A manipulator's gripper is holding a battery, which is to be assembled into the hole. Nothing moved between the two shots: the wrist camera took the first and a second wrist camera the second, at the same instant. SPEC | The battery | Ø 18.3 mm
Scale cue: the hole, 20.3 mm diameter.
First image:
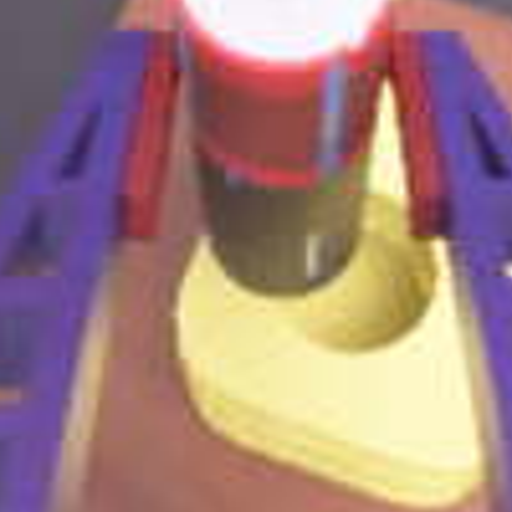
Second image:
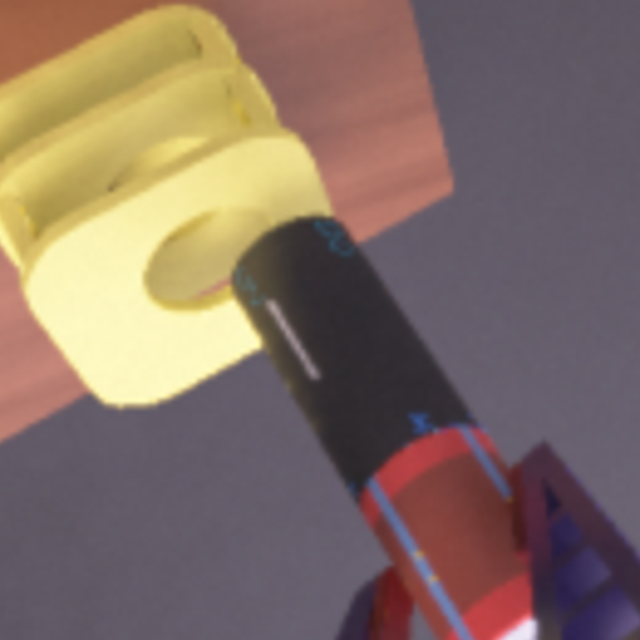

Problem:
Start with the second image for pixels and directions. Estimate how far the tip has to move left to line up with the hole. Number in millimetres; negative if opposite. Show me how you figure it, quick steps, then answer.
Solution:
Tip at (290, 262), hole at (212, 261)
Gap along the axis ≈ 6.3 mm
Pushed straight in, it lands at (270, 232)
Its miss has a component of 65.0 px right
Scale that way ≈ 7.19 px/mm
Offset = 65.0 / 7.19 = 9.0 mm
Answer: +9.0
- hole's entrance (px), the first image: (354, 268)
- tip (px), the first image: (284, 222)
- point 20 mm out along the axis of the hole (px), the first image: (362, 215)
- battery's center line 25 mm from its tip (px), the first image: (284, 145)
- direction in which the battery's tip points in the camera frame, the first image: [-0.02, 0.49, 0.87]
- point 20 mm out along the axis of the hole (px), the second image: (273, 364)
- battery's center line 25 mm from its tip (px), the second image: (374, 394)
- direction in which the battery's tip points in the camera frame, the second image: [-0.49, -0.72, 0.49]
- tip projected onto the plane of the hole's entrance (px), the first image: (283, 238)
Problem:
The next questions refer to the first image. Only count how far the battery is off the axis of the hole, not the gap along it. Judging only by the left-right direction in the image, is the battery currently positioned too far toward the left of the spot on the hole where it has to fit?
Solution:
Yes
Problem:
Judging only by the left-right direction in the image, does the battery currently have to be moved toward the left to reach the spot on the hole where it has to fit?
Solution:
No
